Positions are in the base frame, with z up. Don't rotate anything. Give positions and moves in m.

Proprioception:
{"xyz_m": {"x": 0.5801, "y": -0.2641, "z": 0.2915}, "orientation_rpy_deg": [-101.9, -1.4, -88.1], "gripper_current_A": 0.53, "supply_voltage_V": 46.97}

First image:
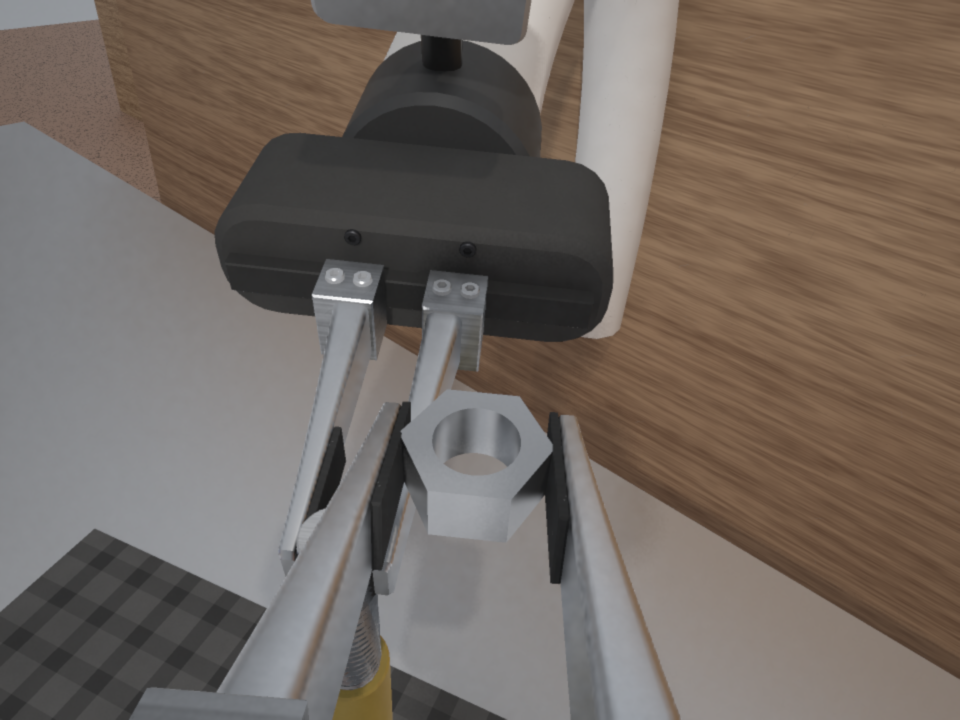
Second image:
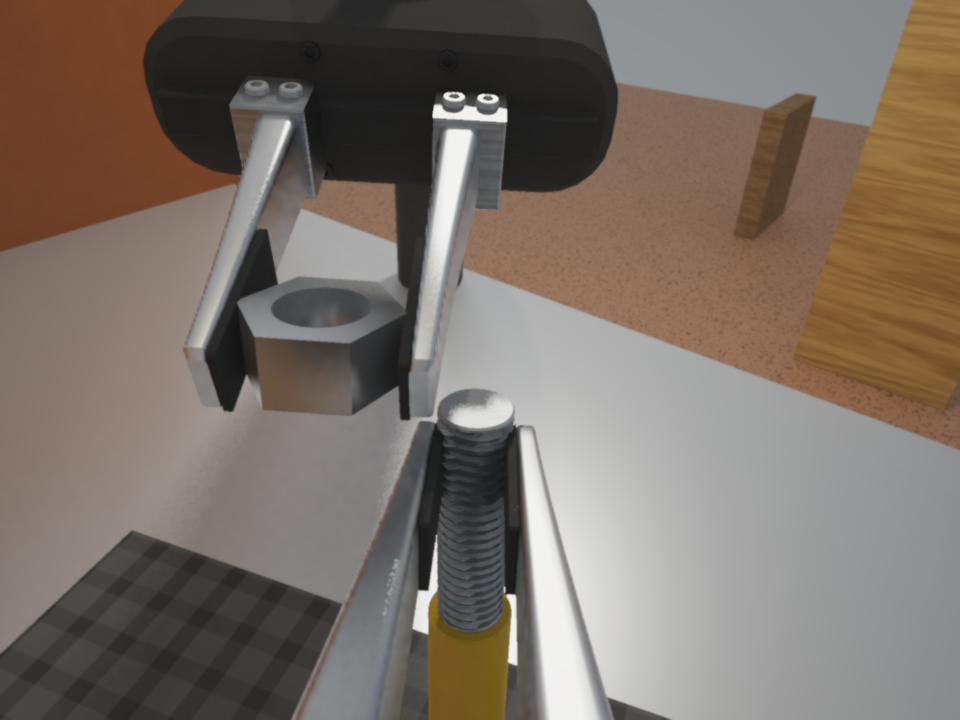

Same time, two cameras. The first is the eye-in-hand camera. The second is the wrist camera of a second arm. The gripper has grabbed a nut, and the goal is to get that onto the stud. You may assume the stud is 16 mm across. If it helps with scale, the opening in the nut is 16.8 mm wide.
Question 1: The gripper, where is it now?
{"x": 0.5801, "y": -0.2641, "z": 0.2915}
